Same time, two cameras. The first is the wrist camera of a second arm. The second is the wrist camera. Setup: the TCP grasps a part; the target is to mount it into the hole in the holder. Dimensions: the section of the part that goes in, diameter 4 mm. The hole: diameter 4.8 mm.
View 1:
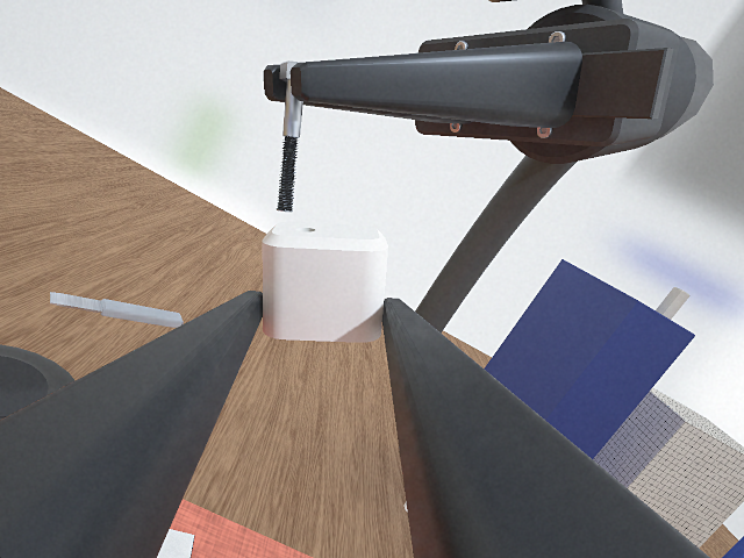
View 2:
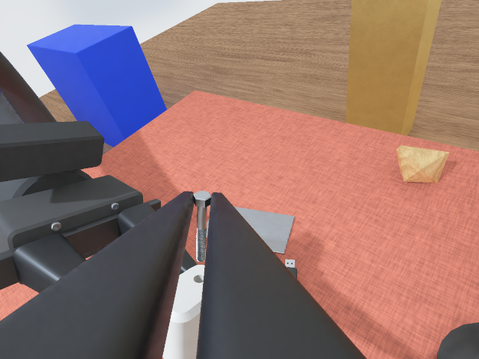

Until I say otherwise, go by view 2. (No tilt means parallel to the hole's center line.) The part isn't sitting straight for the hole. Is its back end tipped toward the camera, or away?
Toward
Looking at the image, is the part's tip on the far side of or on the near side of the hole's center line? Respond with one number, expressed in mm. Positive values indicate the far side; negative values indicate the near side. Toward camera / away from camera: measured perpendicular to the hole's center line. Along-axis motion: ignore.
6
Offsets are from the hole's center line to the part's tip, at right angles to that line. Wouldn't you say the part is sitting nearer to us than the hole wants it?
No
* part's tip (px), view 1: (284, 210)
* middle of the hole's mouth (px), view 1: (305, 229)
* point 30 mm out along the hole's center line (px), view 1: (309, 97)
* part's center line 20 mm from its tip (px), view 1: (292, 120)
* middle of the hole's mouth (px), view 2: (199, 278)
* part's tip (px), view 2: (200, 259)
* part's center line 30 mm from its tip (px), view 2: (202, 198)
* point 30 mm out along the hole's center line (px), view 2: (200, 214)
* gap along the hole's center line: 5 mm
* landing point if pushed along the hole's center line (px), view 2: (200, 268)
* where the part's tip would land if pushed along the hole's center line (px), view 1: (284, 232)
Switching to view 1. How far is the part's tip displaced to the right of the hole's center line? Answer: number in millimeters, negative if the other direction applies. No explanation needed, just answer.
-5
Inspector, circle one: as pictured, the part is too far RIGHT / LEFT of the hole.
Left
